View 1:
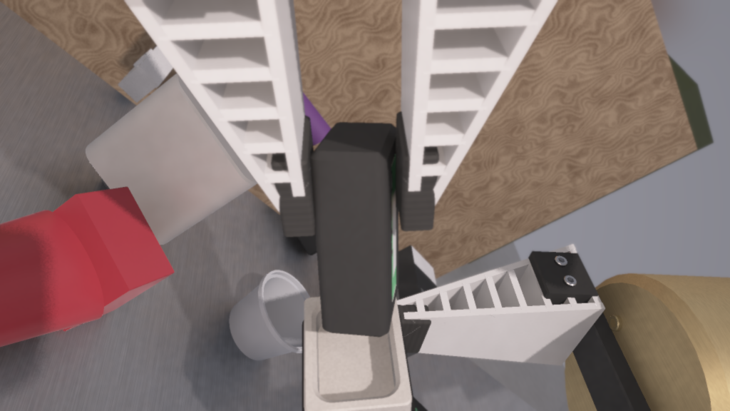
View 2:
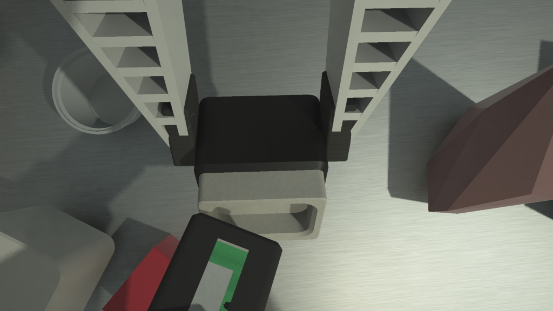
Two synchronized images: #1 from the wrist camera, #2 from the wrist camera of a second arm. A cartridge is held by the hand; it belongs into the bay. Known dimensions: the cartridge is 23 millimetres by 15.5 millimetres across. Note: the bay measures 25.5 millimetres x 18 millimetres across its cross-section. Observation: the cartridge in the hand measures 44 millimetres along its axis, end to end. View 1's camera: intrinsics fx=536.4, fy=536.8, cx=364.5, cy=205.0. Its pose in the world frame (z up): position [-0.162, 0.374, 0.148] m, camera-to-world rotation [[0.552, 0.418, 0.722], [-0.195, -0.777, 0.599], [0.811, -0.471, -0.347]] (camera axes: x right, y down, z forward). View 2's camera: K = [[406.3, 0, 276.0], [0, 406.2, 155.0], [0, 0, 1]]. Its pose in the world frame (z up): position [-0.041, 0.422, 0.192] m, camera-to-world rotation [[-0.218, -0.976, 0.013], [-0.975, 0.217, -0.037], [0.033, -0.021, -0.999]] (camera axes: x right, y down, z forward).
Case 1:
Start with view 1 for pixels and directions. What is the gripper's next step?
Swing the cartridge's rear end 19° towards the camera, pivoting on its leading end. Turn it 14° counterclockwise, as seen from its rear end. Move the cartridge 3 mm left and 7 mm towards the camera. Then guide it straight in.
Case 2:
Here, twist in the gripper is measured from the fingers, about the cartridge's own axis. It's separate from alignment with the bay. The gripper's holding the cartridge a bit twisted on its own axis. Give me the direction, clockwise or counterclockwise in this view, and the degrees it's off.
Clockwise, 11°
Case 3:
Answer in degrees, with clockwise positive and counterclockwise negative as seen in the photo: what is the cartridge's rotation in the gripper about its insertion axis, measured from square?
+11°
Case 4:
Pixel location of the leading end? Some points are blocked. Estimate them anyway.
(362, 308)
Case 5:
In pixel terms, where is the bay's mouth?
(353, 345)
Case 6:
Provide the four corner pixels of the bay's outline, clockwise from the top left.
(315, 305), (385, 299), (397, 392), (317, 399)
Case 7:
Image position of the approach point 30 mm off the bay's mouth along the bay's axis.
(348, 265)
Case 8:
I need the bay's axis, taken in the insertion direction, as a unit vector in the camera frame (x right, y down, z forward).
[0.02, 0.72, 0.69]
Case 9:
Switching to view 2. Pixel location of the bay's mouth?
(263, 223)
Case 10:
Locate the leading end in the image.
(235, 237)
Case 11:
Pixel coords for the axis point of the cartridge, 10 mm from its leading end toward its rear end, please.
(220, 274)
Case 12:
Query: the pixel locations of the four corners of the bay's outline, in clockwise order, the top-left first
(210, 208), (314, 205), (308, 235), (217, 239)
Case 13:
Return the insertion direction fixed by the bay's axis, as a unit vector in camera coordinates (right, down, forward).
[-0.05, -0.81, 0.58]
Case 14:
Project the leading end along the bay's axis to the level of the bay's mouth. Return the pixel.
(235, 219)
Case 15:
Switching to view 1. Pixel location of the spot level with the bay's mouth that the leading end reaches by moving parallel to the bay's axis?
(363, 320)
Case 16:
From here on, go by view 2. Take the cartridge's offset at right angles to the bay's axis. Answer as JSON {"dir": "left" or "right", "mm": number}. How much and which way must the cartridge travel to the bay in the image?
{"dir": "right", "mm": 7}
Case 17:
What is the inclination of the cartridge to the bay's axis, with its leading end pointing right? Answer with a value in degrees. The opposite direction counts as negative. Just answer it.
19
